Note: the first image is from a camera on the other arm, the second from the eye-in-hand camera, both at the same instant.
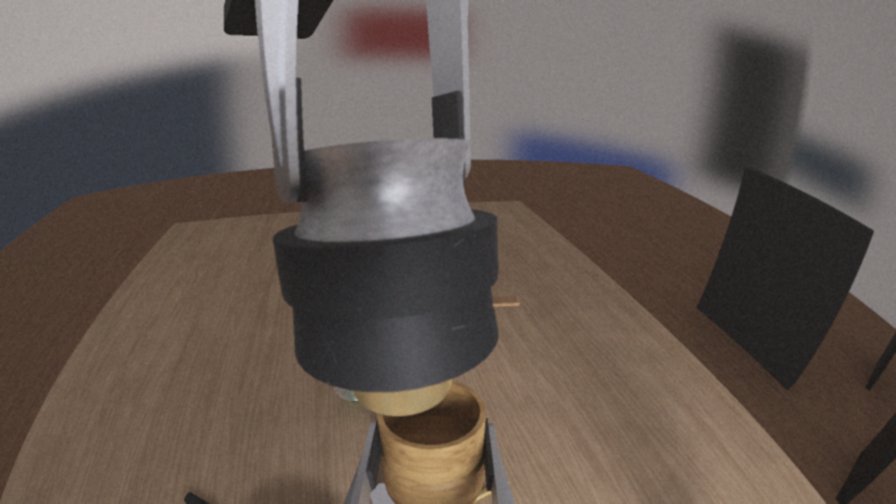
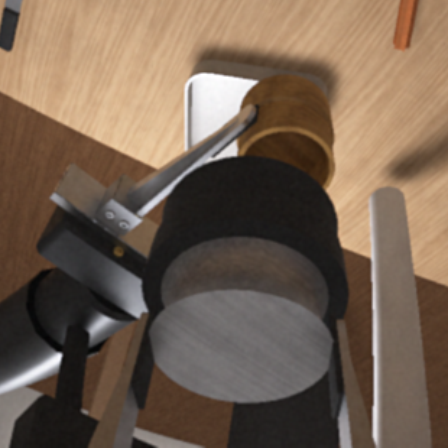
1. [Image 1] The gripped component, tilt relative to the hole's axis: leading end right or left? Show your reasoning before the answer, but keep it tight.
Leading end at (402, 386)
50 mm back along its center line: (384, 223)
If it were straight, that would be at (392, 225)
The difference has a component of 8.6 px left
At about 3.9 px/mm, that's 8.6 / 3.9 = 2.2 mm
Its back end leans asin(2.2 / 50) = 3° that way, so its leading end points right
=> Right
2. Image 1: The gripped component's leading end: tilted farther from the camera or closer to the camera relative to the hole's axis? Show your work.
Leading end at (402, 386)
50 mm back along its center line: (384, 223)
If it were straight, that would be at (392, 225)
The difference has a component of 3.0 px farther from the camera
At about 0.9 px/mm, that's 3.0 / 0.9 = 3.3 mm
Its back end leans asin(3.3 / 50) = 4° that way, so its leading end points closer to the camera
=> Closer
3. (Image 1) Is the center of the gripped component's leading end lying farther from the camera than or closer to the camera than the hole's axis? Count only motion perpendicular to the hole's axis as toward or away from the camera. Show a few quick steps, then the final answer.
Image 1: leading end at (402, 386), hole at (431, 409)
Image 2: leading end at (251, 199), hole at (285, 169)
Let g be the gap along the axis, d the offset away from image 1's camera, and s the offset to the right in image 1
s ≈ -8.9 mm
In image 1 it looks 7.3 mm out along the axis: 0.74 g + 0.67 d + 0.03 s = 7.3
In image 2 it looks 10.7 mm out along the axis: 0.59 g - 0.63 d + 0.51 s = 10.7
Solving: g = 17.4 mm, d = -7.9 mm
=> Closer
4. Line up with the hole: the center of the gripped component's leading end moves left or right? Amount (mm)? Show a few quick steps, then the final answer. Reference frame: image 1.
Leading end at (402, 386), hole at (431, 409)
Gap along the axis ≈ 17.5 mm
Pushed straight in, it lands at (406, 426)
Its miss has a component of 26.2 px left
Scale that way ≈ 2.93 px/mm
Offset = 26.2 / 2.93 = 8.9 mm
=> 8.9 mm right
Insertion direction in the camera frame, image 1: [0.00, 0.95, 0.30]
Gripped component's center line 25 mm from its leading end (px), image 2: (248, 243)
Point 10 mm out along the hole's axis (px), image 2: (285, 185)
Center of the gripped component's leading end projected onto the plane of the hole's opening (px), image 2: (254, 170)
